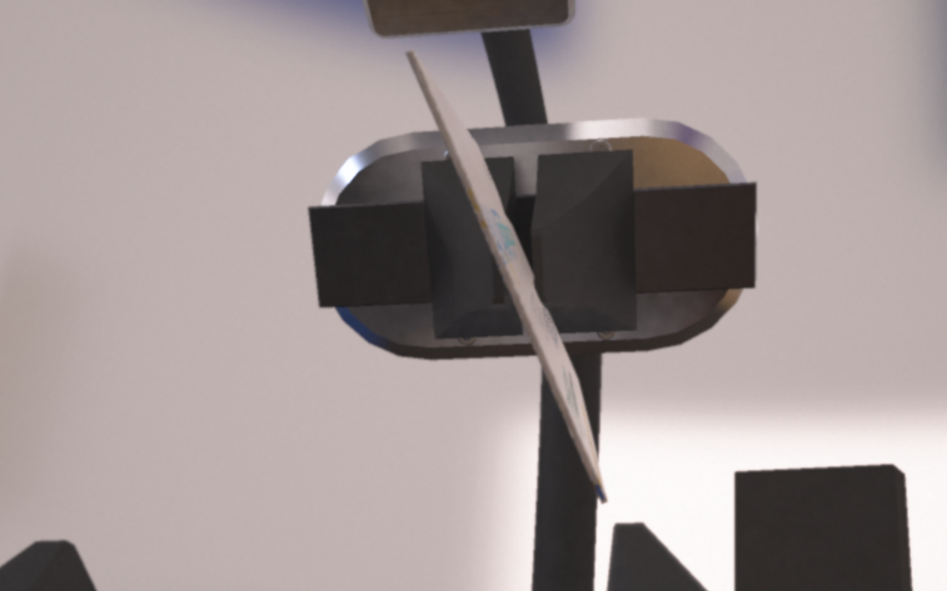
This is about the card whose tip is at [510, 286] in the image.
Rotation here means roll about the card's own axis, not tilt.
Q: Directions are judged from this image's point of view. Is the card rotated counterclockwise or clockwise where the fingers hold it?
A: counterclockwise
